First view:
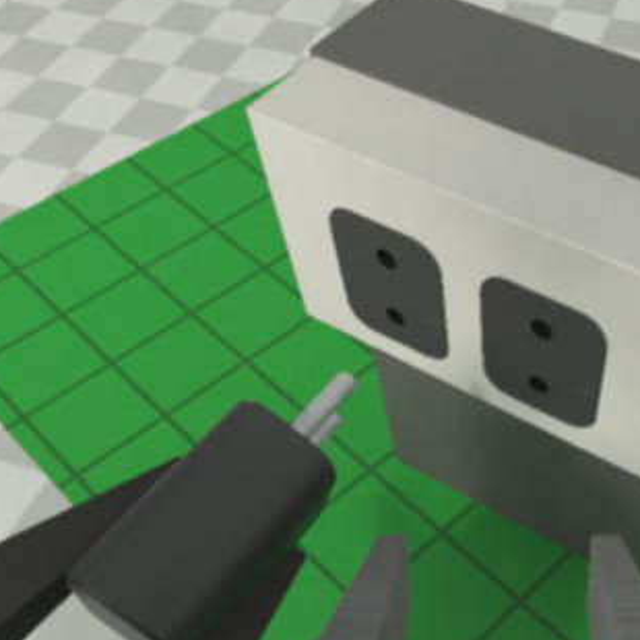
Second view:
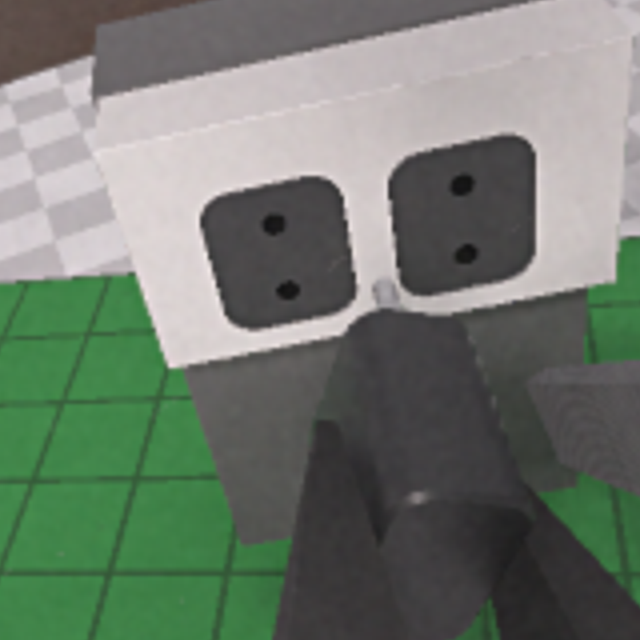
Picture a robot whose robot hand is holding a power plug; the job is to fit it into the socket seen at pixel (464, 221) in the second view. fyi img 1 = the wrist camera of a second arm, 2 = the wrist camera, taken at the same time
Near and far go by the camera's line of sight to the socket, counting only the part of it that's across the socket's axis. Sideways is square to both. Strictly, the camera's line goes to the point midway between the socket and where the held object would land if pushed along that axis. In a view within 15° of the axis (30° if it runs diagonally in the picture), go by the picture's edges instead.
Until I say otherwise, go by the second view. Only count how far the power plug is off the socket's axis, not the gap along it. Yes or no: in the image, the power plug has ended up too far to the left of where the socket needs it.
Yes
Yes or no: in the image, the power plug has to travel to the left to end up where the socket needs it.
No
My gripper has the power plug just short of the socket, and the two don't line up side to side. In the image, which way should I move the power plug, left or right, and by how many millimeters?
Right, 25 mm
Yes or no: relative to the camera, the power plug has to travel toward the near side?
No
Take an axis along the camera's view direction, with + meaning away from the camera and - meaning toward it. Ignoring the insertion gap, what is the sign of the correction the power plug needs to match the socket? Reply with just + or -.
+
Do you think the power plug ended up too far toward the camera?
Yes
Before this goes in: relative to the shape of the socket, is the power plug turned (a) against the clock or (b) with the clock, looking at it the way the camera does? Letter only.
b
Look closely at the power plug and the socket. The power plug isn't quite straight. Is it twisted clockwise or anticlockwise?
clockwise
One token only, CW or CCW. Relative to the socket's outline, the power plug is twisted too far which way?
CW
